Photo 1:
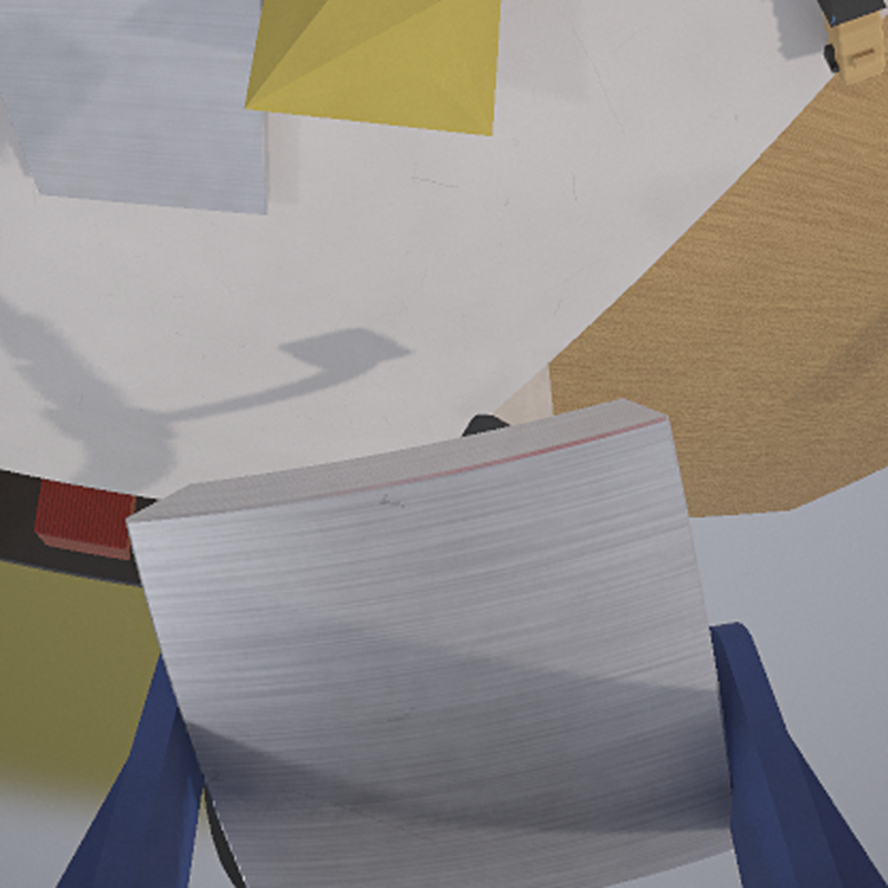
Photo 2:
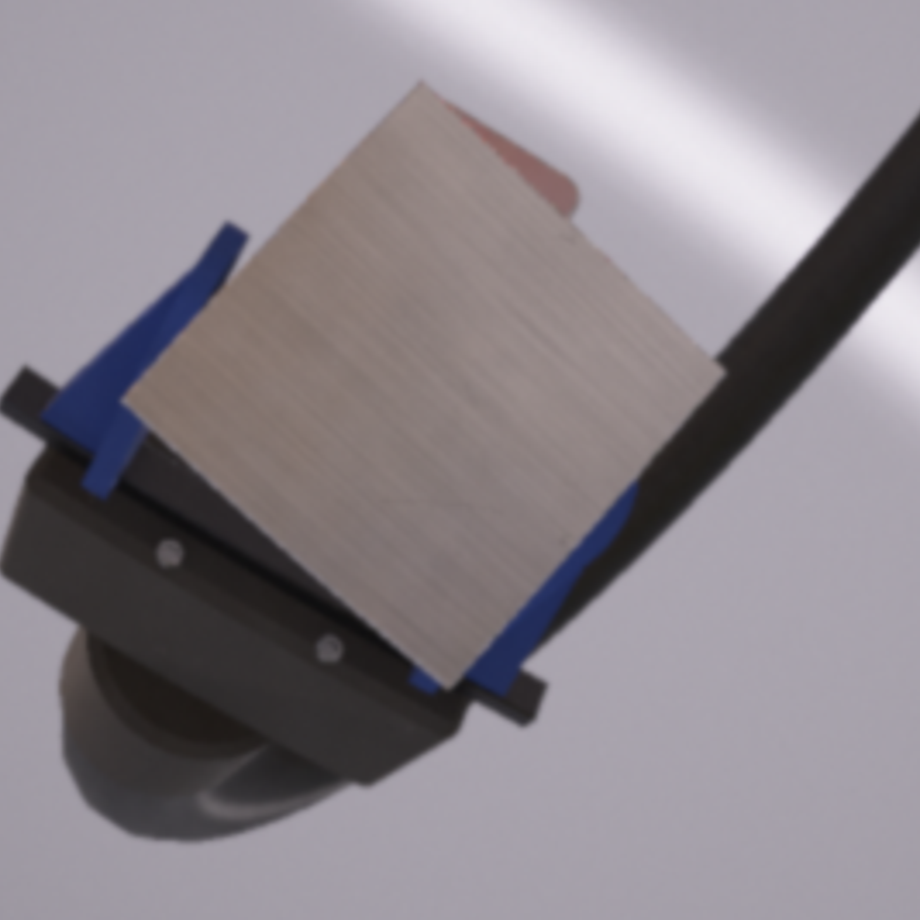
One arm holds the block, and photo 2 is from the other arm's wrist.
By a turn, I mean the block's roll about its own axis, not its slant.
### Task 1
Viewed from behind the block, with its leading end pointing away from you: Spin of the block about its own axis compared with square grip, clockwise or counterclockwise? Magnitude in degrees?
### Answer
10° counterclockwise
